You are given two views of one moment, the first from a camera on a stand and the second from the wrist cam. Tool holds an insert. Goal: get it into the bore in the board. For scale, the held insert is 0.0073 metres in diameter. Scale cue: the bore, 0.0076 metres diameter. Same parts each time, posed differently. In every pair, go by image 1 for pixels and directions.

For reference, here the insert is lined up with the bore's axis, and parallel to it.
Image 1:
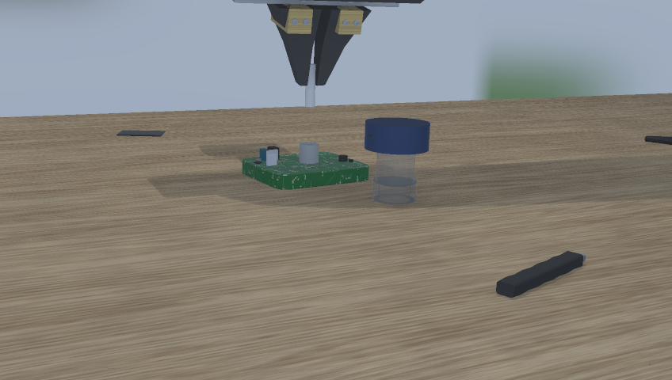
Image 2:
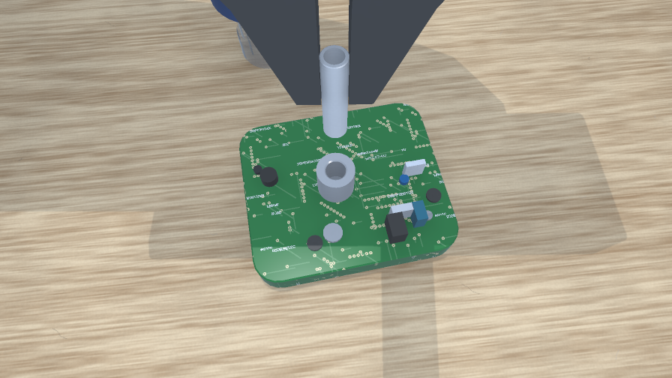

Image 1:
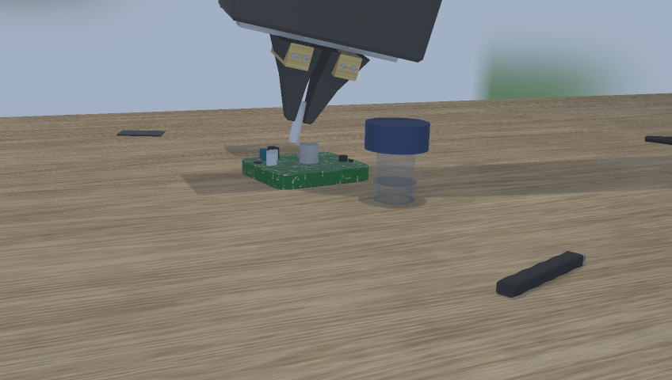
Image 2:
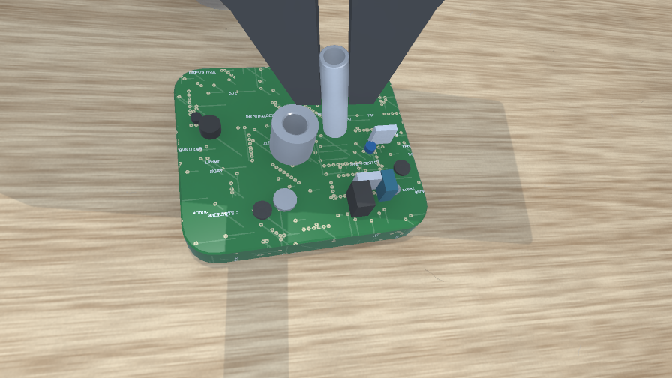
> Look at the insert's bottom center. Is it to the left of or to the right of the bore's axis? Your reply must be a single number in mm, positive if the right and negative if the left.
-11.7
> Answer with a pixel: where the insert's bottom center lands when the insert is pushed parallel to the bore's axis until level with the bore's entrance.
[293, 144]
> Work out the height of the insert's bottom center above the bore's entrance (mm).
1.5
